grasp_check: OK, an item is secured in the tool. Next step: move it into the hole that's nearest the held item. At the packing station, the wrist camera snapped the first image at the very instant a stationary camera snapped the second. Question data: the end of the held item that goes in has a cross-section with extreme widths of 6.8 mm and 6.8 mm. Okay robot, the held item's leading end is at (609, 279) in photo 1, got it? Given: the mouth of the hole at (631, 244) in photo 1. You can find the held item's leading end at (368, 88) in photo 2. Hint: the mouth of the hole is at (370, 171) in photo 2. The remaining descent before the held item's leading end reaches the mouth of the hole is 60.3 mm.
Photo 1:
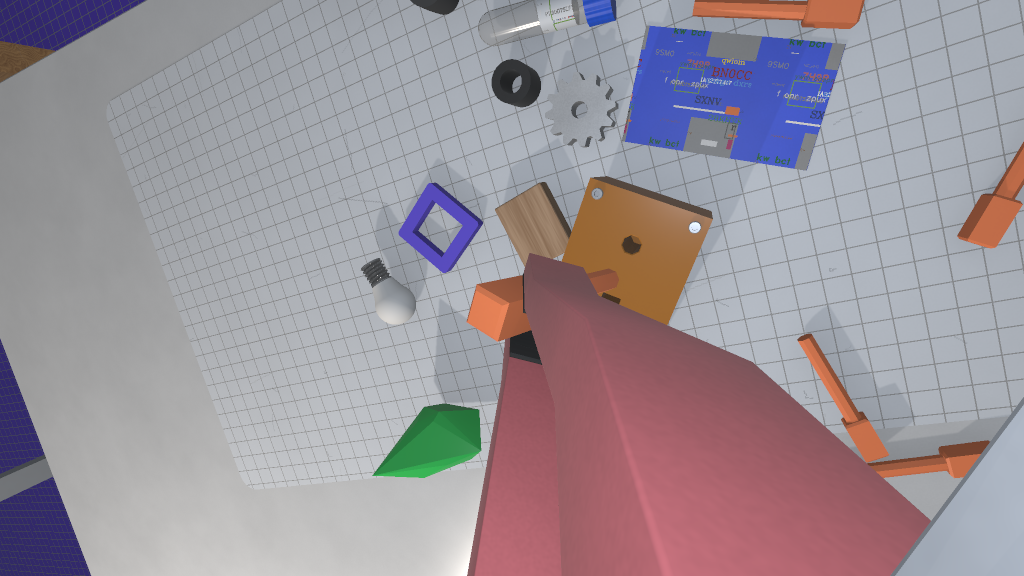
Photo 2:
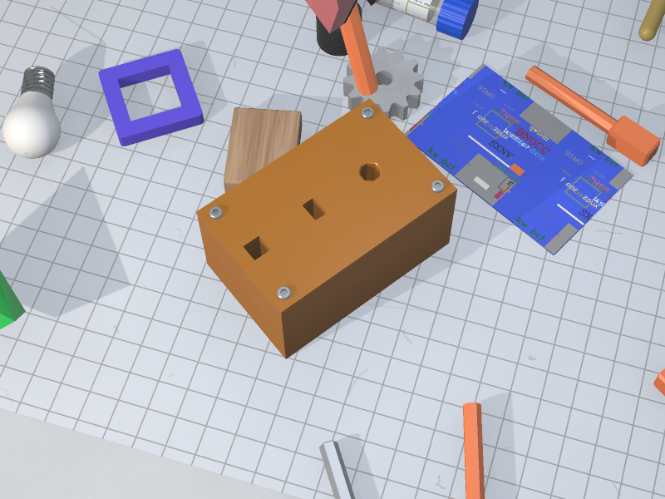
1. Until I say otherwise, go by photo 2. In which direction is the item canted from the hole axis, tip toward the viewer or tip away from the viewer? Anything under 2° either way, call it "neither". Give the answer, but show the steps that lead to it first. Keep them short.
Tip at (368, 88)
30 mm back along its center line: (350, 23)
If it were straight, that would be at (369, 35)
The difference has a component of 14.0 px away from the viewer
At about 2.42 px/mm, that's 14.0 / 2.42 = 5.8 mm
Its tail end leans asin(5.8 / 30) = 11° that way, so its tip points toward the viewer
So: toward
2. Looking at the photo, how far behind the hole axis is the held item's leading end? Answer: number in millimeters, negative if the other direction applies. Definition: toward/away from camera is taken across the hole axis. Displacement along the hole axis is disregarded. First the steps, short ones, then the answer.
Tip at (368, 88), hole at (370, 171)
Gap along the axis ≈ 60.3 mm
Pushed straight in, it lands at (365, 177)
Its miss has a component of 6.6 px toward the viewer
Scale that way ≈ 2.17 px/mm
Offset = 6.6 / 2.17 = 3.0 mm
So: -3.0
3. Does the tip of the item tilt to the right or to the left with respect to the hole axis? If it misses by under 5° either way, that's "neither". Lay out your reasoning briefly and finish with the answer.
Tip at (368, 88)
30 mm back along its center line: (350, 23)
If it were straight, that would be at (369, 35)
The difference has a component of 19.7 px to the left
At about 3.02 px/mm, that's 19.7 / 3.02 = 6.5 mm
Its tail end leans asin(6.5 / 30) = 13° that way, so its tip points to the right
So: right
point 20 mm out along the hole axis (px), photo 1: (625, 251)
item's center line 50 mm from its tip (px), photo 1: (524, 302)
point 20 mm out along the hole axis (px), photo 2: (371, 143)
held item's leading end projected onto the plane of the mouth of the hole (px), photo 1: (631, 252)
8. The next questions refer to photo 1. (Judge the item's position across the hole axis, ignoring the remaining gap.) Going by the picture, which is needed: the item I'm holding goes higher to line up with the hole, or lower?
higher
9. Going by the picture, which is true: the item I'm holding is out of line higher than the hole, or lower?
lower
